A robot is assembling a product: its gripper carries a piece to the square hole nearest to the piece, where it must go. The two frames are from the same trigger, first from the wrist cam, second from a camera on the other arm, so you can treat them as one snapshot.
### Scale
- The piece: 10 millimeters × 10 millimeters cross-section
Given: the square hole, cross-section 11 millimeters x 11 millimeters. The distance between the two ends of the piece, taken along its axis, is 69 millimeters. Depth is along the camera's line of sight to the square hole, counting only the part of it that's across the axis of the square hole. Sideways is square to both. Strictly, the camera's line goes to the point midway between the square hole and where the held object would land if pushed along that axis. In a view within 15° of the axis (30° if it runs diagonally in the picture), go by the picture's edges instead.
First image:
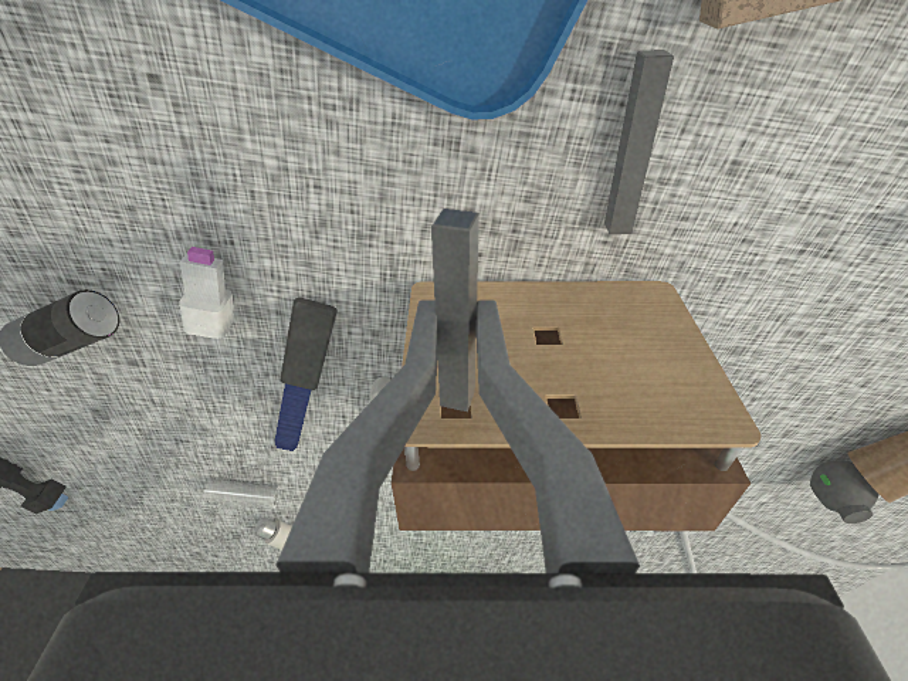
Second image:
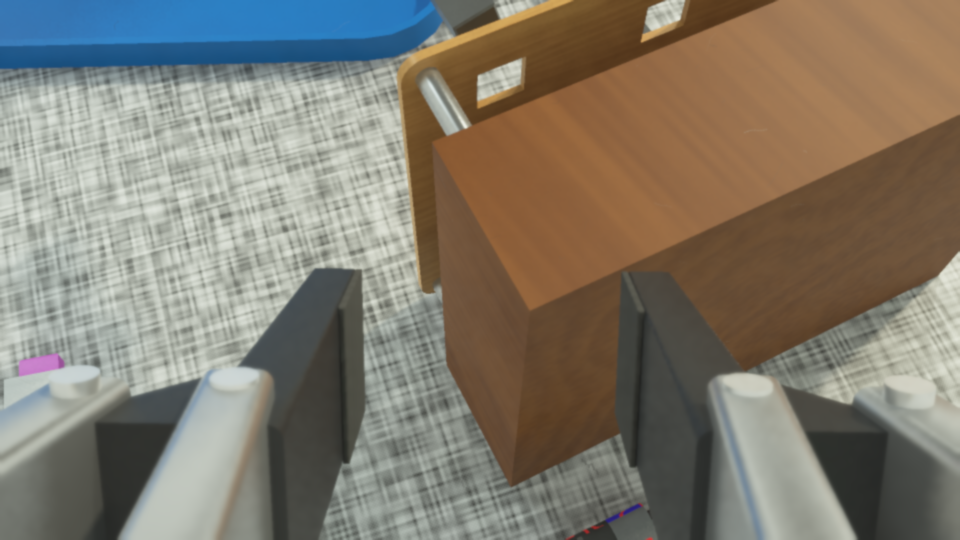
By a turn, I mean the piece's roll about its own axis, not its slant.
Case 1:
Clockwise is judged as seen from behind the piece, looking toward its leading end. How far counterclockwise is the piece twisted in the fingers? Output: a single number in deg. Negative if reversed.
-16
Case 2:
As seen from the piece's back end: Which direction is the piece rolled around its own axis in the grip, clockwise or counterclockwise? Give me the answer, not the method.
Clockwise
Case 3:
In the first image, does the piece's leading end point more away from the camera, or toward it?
Away
